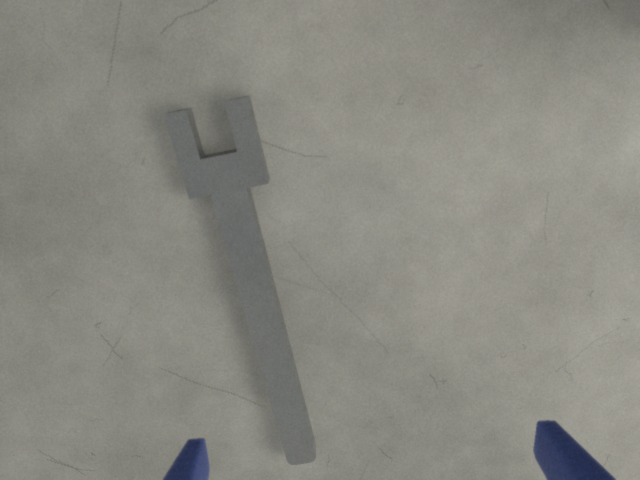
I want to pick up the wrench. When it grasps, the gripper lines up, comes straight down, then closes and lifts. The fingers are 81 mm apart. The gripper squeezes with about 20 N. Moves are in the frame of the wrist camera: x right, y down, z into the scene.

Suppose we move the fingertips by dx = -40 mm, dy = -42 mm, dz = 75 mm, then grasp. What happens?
It's held firmly, and lifts cleanly.

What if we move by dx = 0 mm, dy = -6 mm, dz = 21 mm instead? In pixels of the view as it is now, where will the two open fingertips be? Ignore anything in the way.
[223, 400] and [503, 386]

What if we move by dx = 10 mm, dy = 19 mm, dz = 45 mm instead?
[266, 452] and [506, 440]

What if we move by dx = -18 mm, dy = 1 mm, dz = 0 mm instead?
[133, 456] and [460, 439]

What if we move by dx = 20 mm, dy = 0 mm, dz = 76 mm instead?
[301, 371] and [502, 360]
